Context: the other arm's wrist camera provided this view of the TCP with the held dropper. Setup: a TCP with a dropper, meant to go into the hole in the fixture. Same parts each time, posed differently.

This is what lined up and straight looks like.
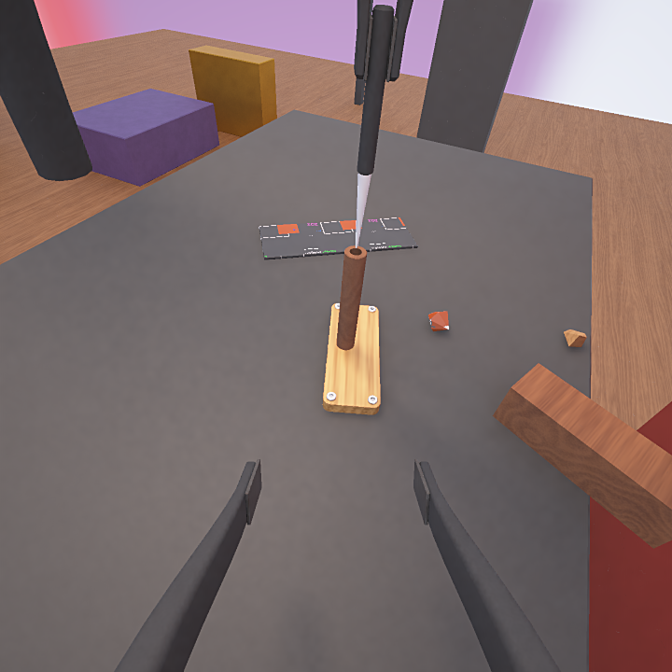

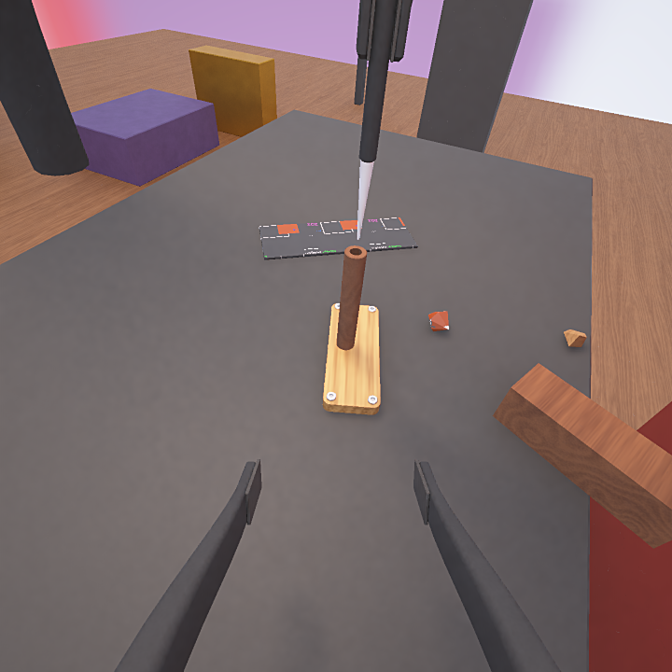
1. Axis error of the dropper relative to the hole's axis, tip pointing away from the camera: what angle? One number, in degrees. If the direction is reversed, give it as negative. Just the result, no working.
0

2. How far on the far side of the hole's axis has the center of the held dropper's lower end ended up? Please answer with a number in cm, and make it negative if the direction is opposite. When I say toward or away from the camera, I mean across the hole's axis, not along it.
-0.33

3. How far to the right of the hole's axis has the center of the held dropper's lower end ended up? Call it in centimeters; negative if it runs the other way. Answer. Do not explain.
0.05

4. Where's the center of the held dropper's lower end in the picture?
(358, 239)

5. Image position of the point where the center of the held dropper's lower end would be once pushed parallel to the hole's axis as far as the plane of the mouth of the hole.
(356, 254)

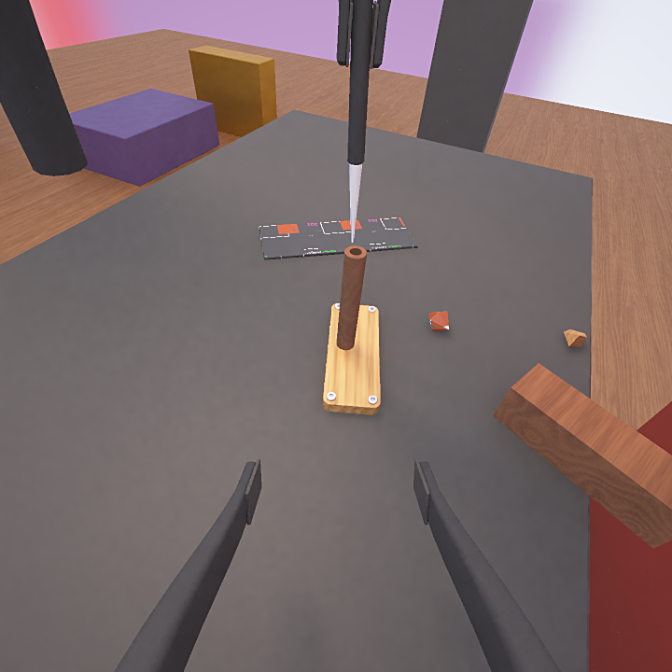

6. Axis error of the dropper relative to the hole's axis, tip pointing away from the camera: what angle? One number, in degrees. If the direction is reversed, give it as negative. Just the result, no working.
-4

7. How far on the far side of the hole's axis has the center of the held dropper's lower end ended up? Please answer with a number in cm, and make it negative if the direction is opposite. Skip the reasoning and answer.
-0.04

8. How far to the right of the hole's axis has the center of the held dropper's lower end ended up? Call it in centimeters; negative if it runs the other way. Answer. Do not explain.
-0.28

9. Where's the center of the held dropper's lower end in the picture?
(352, 241)

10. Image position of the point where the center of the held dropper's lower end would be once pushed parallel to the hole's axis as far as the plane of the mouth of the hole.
(351, 251)
